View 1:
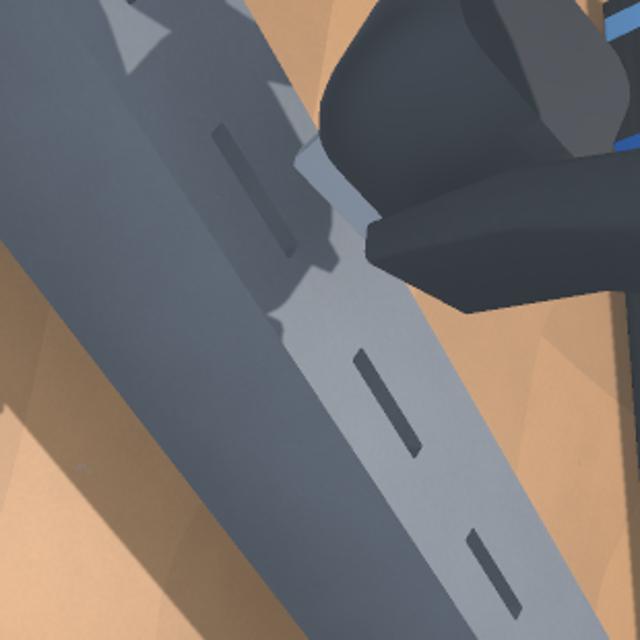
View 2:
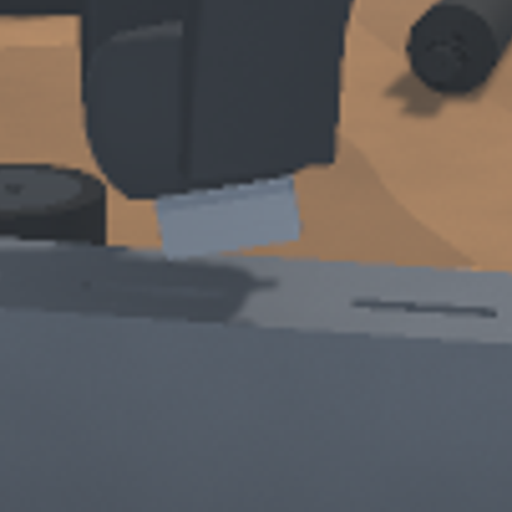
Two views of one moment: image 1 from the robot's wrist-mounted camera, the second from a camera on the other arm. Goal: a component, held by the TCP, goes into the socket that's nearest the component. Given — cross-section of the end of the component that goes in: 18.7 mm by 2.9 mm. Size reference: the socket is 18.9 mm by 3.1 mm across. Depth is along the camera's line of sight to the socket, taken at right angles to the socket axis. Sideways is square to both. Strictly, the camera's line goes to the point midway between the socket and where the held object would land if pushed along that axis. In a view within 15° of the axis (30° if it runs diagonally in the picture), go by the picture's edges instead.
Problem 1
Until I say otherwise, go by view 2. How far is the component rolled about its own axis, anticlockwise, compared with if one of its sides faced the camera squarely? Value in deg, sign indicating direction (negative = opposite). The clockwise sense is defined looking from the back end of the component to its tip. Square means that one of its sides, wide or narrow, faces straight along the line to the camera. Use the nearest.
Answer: -9.9

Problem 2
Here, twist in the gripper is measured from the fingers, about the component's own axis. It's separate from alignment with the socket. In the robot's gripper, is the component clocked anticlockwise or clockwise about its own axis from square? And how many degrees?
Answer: Clockwise, 30.0°

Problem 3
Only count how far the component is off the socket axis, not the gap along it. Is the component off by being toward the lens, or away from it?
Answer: Away from the lens, 6 mm.

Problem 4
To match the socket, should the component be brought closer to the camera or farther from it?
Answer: Closer

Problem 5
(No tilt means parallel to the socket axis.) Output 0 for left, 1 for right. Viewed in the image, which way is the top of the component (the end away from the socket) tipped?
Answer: 0

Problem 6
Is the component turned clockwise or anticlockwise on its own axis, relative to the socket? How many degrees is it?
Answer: Anticlockwise, 3.2°

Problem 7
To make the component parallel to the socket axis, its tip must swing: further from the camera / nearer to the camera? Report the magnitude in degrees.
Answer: Further, 5.9°

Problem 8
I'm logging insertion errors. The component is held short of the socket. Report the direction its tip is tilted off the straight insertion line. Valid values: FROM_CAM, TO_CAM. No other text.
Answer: TO_CAM
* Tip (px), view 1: (342, 207)
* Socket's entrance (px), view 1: (256, 192)
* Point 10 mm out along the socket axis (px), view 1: (318, 162)
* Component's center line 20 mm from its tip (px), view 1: (468, 109)
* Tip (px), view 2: (234, 247)
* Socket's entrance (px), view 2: (153, 289)
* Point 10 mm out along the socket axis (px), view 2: (154, 216)
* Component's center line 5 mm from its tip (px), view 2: (227, 211)
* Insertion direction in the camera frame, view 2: [-0.04, 0.97, 0.22]
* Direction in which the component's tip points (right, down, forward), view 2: [0.17, 0.98, 0.14]
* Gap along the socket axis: 4 mm
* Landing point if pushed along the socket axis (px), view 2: (233, 274)
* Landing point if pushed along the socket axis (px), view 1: (319, 217)

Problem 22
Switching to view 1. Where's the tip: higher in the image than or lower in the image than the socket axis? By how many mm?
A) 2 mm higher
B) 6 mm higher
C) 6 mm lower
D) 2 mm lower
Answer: C

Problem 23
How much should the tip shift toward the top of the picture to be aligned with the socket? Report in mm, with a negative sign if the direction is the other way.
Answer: 6
